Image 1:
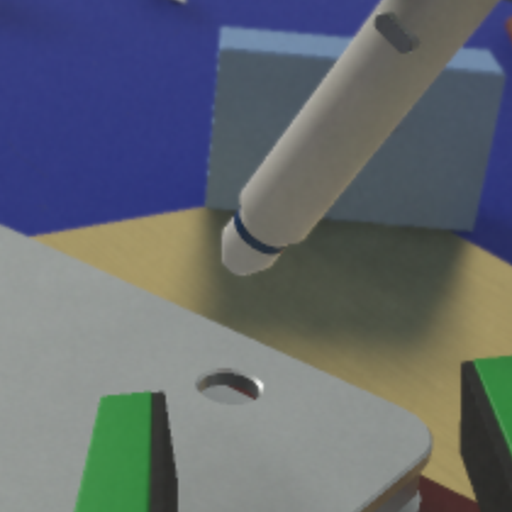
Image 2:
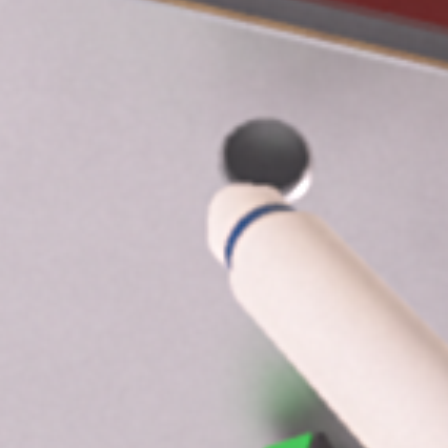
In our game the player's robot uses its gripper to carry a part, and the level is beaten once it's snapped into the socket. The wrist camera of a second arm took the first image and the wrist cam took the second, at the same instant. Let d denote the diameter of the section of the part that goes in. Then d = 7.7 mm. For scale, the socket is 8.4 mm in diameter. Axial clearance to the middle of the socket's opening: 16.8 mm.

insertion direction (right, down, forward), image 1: [-0.08, 0.88, 0.48]
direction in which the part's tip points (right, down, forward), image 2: [-0.49, -0.54, 0.69]
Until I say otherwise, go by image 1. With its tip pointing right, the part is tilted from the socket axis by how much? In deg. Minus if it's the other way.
-24.4
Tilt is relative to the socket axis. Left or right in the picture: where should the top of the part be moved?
Left
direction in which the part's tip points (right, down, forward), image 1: [-0.45, 0.59, 0.67]
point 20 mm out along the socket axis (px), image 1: [244, 253]
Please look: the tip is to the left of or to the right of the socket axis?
left
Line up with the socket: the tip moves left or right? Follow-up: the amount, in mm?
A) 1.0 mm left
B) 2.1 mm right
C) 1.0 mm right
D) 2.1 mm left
C
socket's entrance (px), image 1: [229, 386]
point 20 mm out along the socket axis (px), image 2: [256, 256]
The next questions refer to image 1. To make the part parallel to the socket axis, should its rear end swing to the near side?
no
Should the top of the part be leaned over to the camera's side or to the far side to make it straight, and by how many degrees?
To the far side, 17.3 degrees.
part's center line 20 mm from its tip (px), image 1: [316, 159]
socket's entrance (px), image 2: [265, 162]
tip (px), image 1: [236, 262]
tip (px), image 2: [231, 207]
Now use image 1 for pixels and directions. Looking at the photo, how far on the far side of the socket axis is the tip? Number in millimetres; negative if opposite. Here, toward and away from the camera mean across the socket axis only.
3.8
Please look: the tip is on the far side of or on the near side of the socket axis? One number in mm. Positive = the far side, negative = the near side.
3.8
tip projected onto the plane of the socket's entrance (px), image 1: [224, 371]
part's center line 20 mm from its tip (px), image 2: [340, 324]
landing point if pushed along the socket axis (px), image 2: [241, 131]
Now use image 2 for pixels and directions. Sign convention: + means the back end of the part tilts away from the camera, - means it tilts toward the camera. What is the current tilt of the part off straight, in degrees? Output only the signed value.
+3.0
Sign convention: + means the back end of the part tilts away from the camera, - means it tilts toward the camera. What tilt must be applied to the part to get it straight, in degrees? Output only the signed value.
-3.0
